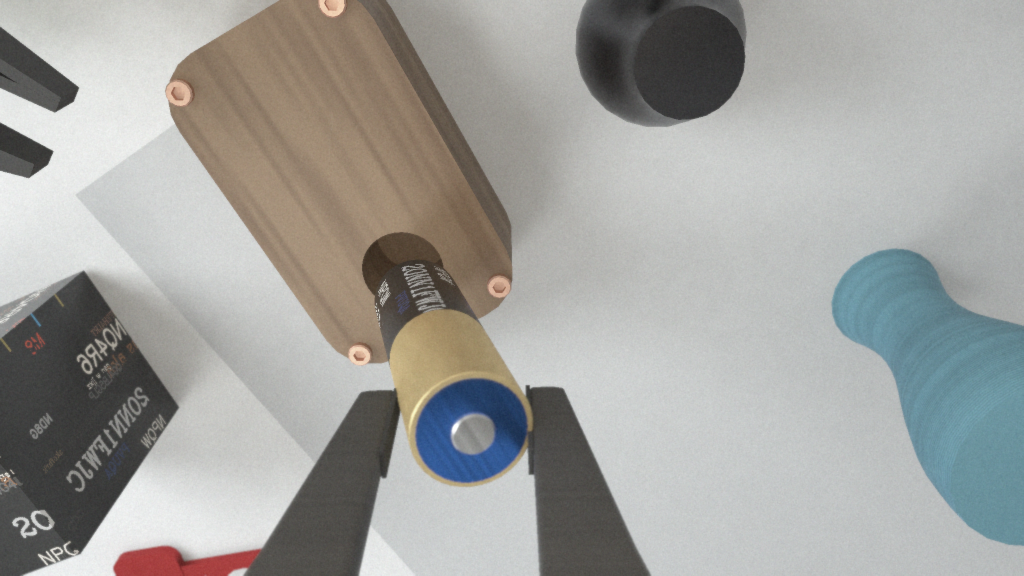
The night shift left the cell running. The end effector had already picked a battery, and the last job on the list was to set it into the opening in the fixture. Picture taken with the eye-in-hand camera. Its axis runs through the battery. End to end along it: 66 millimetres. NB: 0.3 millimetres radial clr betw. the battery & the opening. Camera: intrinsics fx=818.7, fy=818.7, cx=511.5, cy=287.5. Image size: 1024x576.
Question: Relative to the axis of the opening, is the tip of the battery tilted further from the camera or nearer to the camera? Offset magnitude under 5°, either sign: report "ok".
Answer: further
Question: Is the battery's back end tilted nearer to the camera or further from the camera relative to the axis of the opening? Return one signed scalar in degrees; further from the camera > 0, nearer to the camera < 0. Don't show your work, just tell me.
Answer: -11
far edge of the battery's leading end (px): (407, 338)
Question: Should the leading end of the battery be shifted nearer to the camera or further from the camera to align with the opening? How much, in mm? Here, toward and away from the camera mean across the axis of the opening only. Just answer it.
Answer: nearer, 0.5 mm
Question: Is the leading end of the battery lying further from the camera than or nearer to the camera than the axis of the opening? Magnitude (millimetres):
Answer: further, 0.5 mm
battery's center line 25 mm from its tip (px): (433, 338)
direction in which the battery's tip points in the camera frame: [-0.23, -0.28, 0.93]
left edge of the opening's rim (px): (362, 260)
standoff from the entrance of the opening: 12.4 mm
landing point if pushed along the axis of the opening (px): (422, 277)
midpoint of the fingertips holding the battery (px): (462, 398)
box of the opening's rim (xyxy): [362, 232, 443, 307]
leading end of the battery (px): (416, 299)
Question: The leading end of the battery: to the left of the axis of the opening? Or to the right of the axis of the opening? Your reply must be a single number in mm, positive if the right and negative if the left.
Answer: 4.6
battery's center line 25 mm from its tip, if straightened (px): (403, 354)
